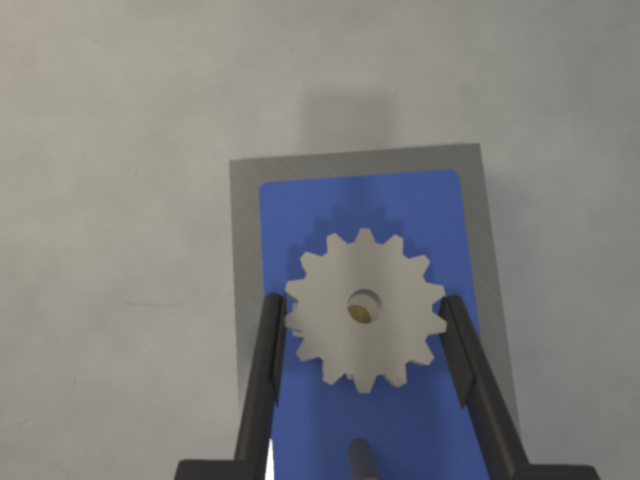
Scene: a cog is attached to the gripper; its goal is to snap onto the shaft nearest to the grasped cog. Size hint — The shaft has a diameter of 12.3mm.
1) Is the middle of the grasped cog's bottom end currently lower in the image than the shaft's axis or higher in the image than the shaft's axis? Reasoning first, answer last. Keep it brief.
Leading end at (362, 310), shaft at (356, 319)
Gap along the axis ≈ 10.7 mm
Pushed straight on, it lands at (359, 310)
Its miss has a component of 9.4 px up in the image
Scale that way ≈ 2.45 px/mm
Offset = 9.4 / 2.45 = 3.8 mm
=> Higher
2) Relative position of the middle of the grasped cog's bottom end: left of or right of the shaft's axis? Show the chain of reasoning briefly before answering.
Leading end at (362, 310), shaft at (356, 319)
Gap along the axis ≈ 10.7 mm
Pushed straight on, it lands at (359, 310)
Its miss has a component of 3.8 px right
Scale that way ≈ 2.41 px/mm
Offset = 3.8 / 2.41 = 1.6 mm
=> Right
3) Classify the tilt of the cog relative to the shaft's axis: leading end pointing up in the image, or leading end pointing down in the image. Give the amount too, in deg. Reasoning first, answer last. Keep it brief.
Leading end at (362, 310)
10 mm back along its center line: (364, 306)
If it were straight, that would be at (364, 310)
The difference has a component of 3.4 px up in the image
At about 2.76 px/mm, that's 3.4 / 2.76 = 1.2 mm
Its rear end leans asin(1.2 / 10) = 7° that way, so its leading end points down in the image
=> 7° down
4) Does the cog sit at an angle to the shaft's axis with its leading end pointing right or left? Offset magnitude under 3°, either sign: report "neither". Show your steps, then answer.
Leading end at (362, 310)
10 mm back along its center line: (364, 306)
If it were straight, that would be at (364, 310)
The difference has a component of 0.3 px left
At about 2.72 px/mm, that's 0.3 / 2.72 = 0.1 mm
Its rear end leans asin(0.1 / 10) = 1° that way, so its leading end points right
=> neither
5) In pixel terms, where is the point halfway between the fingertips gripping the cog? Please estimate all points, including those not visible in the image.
(362, 309)
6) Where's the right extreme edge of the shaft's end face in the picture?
(370, 319)
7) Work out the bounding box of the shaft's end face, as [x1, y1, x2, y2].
[341, 304, 370, 334]
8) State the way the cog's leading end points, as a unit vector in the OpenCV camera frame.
[0.01, 0.28, 0.96]
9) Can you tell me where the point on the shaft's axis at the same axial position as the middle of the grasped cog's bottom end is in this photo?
(358, 320)
